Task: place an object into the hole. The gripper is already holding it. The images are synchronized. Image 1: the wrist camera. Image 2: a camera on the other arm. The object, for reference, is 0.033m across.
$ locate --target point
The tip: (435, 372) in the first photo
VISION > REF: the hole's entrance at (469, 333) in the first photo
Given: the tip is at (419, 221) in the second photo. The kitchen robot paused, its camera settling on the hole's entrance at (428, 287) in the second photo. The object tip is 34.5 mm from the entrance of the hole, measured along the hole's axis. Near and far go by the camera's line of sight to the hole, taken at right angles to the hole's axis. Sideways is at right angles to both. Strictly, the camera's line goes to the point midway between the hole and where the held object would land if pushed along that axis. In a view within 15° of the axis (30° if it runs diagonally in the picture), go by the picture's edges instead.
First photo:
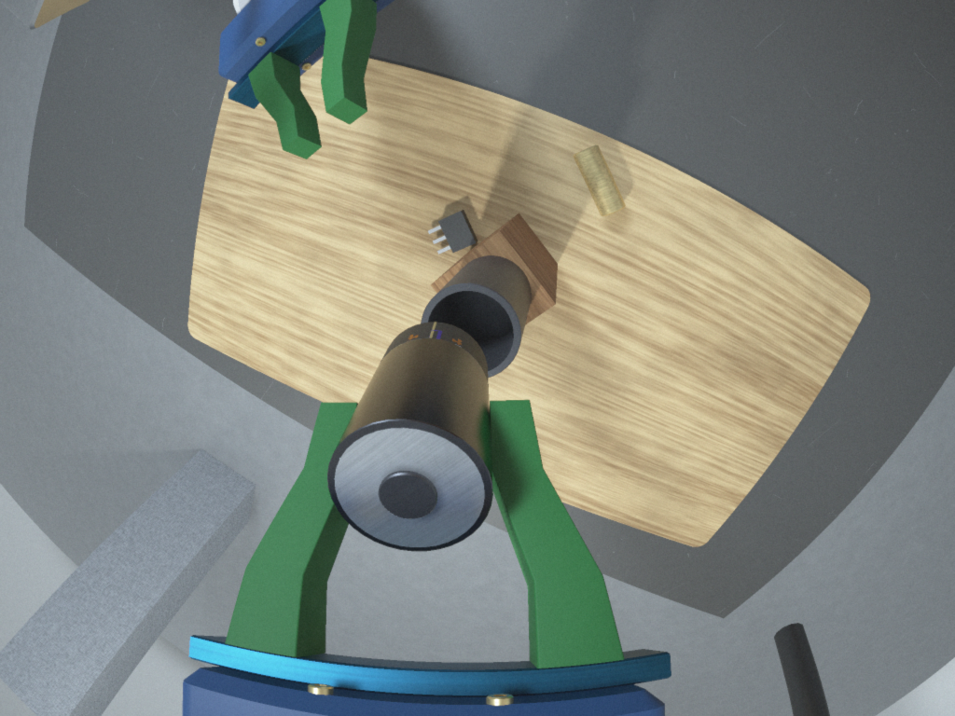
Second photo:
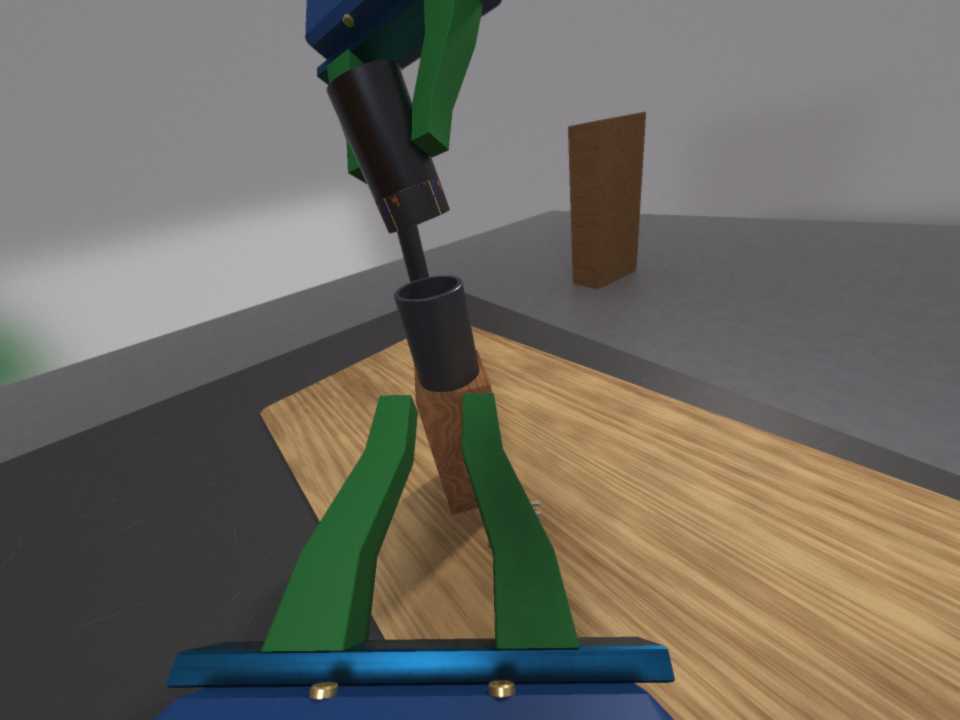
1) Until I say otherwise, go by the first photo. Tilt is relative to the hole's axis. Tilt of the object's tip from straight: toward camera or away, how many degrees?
Away, 6.6°
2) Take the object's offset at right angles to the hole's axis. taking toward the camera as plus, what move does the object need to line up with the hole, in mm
+3 mm
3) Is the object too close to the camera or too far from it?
Too far
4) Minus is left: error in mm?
-3 mm
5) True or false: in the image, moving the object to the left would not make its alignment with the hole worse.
False
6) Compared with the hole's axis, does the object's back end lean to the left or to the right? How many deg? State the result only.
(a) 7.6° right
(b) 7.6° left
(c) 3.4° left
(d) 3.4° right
a
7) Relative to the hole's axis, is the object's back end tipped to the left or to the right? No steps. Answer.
right
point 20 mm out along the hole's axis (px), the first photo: (458, 353)
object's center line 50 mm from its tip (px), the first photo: (414, 462)
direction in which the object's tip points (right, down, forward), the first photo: [0.00, -0.36, 0.93]
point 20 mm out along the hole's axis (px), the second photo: (419, 251)
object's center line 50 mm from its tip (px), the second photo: (374, 107)
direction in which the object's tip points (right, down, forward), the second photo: [0.32, 0.84, 0.44]
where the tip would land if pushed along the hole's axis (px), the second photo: (435, 287)
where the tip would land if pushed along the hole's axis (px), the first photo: (458, 334)
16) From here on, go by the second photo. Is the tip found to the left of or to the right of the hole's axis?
right
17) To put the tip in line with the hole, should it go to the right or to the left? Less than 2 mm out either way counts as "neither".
left
